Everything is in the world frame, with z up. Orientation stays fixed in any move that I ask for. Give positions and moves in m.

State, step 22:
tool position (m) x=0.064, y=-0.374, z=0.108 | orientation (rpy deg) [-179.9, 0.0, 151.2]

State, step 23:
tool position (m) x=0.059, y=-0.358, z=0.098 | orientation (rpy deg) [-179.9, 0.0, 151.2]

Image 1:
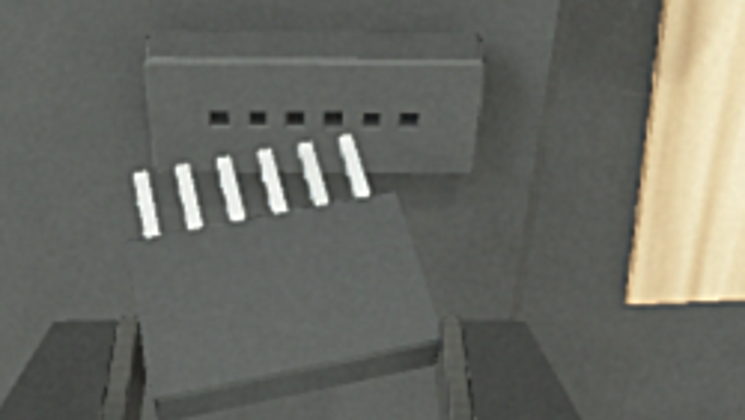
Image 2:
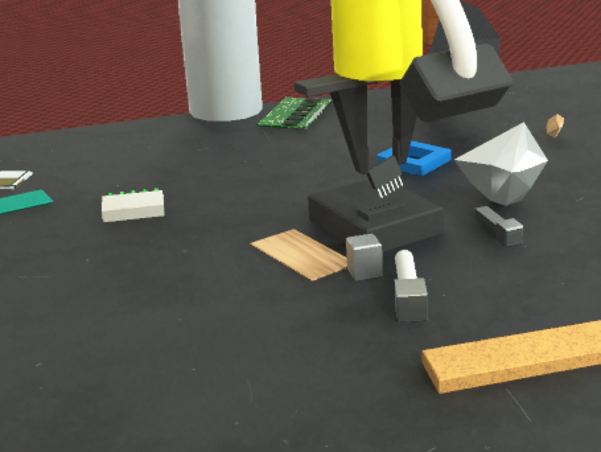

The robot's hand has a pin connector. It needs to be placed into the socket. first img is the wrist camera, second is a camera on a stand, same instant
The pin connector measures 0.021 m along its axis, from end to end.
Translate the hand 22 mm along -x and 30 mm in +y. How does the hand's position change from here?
x=-0.022, y=0.030, z=0.000

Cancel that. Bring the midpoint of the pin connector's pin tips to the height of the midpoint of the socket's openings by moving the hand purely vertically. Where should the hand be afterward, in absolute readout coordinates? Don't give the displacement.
x=0.059, y=-0.358, z=0.088

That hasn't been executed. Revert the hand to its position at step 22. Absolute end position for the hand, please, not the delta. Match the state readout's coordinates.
x=0.064, y=-0.374, z=0.108
